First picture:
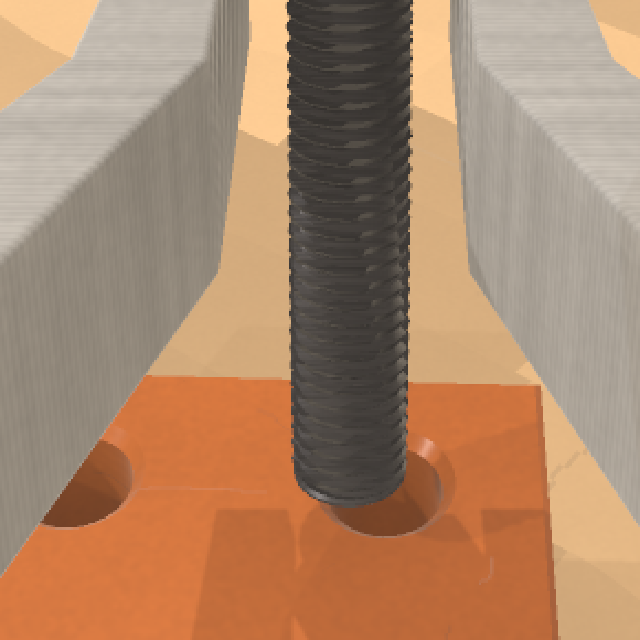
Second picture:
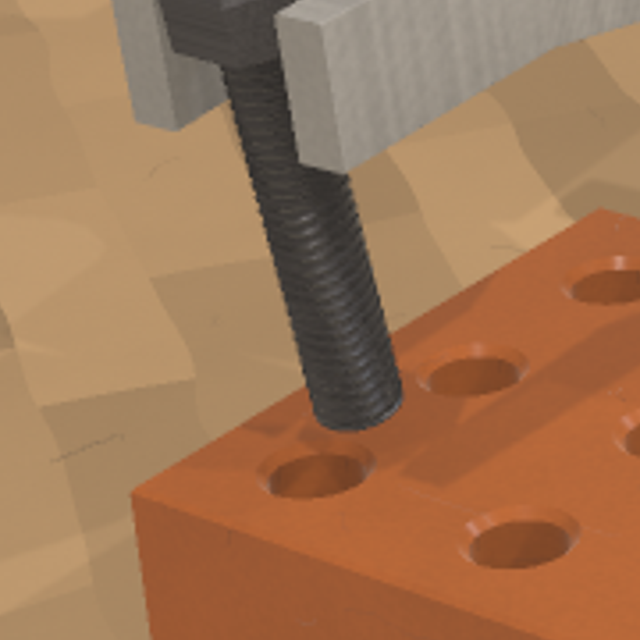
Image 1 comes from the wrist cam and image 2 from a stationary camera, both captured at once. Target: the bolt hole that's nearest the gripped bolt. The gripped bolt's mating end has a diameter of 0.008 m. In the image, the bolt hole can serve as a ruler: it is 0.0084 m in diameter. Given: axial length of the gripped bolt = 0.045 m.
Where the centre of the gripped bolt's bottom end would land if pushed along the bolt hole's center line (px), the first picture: (350, 521)

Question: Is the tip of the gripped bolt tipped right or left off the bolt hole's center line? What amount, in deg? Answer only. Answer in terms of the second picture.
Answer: Right, 7°

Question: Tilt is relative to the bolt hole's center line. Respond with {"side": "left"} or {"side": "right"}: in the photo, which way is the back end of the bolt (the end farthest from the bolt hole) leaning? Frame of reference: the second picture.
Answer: {"side": "left"}
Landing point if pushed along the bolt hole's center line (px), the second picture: (365, 456)
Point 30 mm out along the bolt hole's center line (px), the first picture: (386, 147)
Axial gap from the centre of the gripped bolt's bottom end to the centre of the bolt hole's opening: 4.9 mm
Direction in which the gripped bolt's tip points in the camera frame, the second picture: [0.12, 0.85, 0.51]
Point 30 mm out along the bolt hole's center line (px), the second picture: (278, 149)
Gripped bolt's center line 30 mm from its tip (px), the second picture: (282, 110)

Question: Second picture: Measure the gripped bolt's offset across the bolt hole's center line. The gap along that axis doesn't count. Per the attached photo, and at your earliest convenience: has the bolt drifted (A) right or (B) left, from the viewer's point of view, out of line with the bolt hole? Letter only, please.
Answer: A

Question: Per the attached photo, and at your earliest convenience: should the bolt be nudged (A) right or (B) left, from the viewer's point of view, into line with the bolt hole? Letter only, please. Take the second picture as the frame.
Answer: B
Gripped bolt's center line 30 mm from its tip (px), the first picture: (349, 75)
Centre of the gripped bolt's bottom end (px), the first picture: (349, 472)
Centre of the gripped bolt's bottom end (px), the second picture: (359, 406)

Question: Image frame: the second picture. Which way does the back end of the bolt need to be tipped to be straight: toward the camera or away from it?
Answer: The back end needs to be tipped away from the camera.

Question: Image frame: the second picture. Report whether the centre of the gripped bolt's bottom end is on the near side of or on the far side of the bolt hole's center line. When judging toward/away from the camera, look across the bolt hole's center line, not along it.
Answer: Far side

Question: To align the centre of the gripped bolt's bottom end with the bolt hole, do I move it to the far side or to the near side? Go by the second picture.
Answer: Near side
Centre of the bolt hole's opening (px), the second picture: (315, 468)
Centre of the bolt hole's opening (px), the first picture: (384, 481)

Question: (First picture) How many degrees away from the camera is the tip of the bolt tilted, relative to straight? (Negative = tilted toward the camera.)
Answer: -10°

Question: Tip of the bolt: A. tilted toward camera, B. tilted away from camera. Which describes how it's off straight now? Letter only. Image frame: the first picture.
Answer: A
